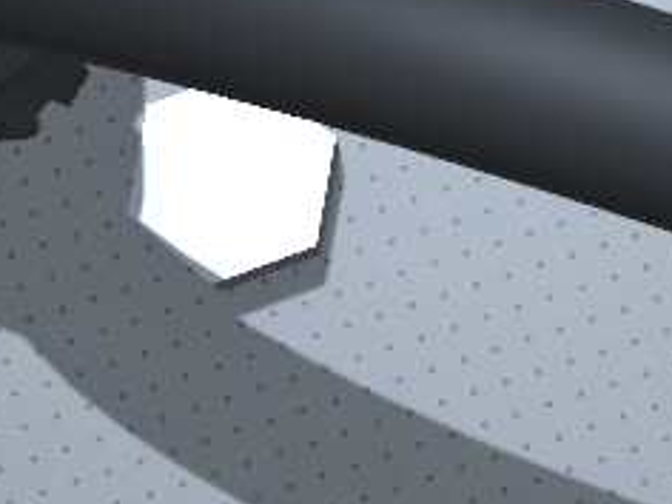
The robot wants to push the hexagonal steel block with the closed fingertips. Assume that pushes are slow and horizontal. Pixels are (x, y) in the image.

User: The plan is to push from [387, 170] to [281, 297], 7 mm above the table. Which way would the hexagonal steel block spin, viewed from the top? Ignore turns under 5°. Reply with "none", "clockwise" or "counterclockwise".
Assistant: clockwise
